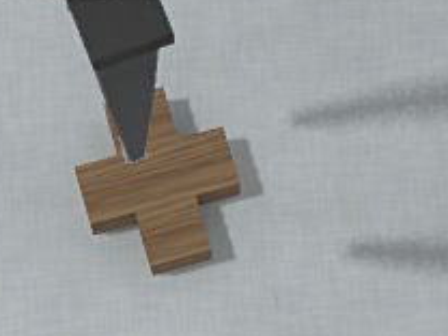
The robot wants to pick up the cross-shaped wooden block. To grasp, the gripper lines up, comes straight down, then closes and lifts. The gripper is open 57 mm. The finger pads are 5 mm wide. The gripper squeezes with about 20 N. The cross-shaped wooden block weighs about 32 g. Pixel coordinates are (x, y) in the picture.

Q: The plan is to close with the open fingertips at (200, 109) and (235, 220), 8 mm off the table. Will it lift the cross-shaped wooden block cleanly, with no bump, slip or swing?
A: Yes
